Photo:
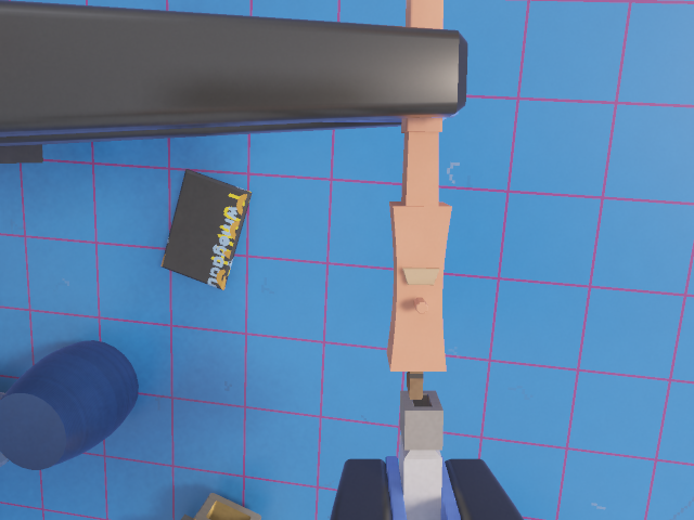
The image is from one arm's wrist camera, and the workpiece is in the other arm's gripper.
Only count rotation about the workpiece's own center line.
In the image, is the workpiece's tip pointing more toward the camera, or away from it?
away
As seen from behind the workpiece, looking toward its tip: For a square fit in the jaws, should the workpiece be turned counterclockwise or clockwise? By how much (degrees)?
0°
